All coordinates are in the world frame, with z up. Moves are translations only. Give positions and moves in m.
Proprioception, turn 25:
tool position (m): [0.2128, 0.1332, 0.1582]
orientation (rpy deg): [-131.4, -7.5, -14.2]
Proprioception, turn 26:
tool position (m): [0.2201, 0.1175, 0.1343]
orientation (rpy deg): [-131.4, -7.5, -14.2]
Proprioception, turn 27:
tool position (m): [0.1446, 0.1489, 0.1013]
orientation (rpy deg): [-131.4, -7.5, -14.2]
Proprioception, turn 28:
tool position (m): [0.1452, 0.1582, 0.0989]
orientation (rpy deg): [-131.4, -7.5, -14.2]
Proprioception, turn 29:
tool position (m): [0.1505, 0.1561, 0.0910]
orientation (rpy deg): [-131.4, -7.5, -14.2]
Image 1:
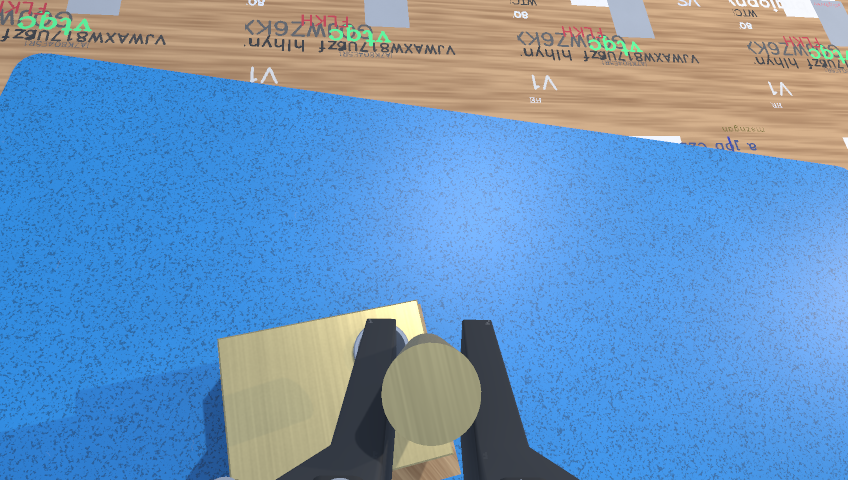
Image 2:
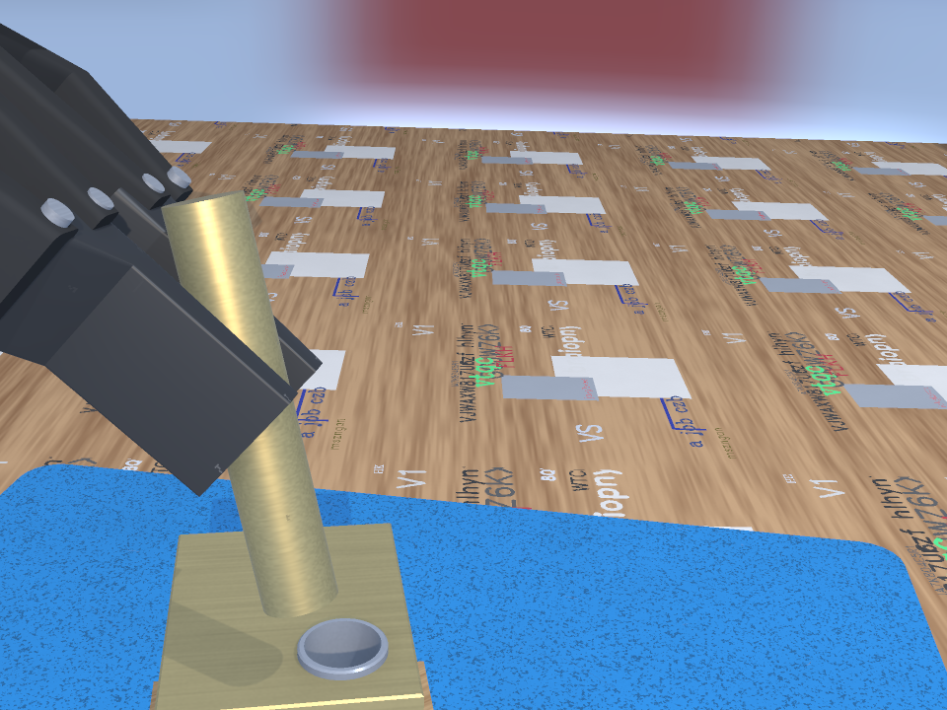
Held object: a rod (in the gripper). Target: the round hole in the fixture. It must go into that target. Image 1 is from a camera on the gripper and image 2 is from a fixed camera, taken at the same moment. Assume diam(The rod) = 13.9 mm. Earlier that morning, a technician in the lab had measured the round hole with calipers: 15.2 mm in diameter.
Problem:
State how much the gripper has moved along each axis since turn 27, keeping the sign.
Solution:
[0.0059, 0.0072, -0.0103]
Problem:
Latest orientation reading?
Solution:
[-131.4, -7.5, -14.2]
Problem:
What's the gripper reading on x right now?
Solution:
0.1505
